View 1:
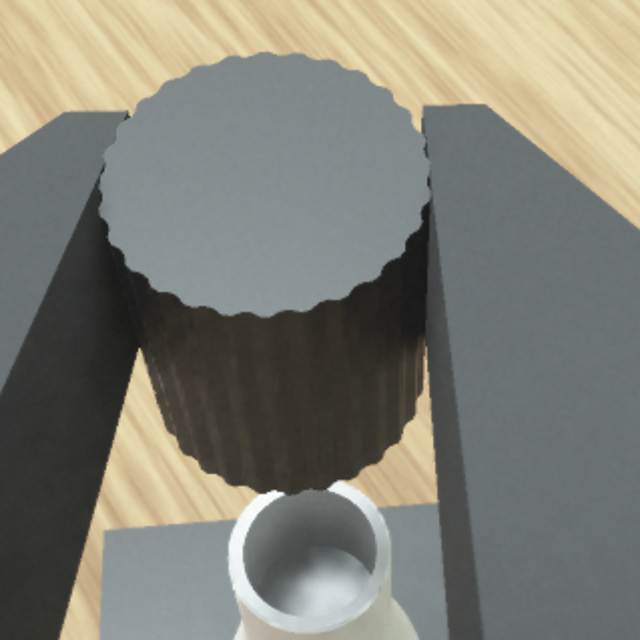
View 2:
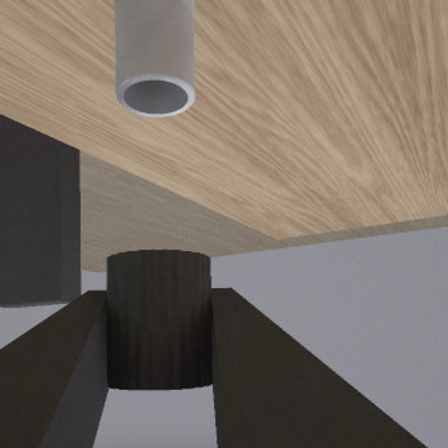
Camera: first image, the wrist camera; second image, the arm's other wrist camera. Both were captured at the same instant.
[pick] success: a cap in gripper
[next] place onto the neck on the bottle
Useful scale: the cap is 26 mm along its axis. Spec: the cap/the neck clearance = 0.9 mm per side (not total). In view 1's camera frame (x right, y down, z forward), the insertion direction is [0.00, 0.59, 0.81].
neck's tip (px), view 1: (309, 551)
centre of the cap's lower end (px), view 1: (290, 370)
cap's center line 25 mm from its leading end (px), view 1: (266, 186)
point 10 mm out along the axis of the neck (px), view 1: (304, 511)
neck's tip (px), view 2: (155, 98)
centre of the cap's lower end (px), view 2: (158, 259)
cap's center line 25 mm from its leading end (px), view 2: (160, 378)
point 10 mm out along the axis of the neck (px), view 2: (156, 145)
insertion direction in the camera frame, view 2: [-0.02, -1.00, 0.04]
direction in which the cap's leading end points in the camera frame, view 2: [-0.02, -1.00, 0.04]
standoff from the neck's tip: 34 mm
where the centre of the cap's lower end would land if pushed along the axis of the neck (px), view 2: (156, 103)
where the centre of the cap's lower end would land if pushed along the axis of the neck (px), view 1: (310, 531)

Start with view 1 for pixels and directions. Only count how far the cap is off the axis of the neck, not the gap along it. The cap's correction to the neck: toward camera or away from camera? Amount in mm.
Toward camera, 2 mm.

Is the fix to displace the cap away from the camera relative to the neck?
No
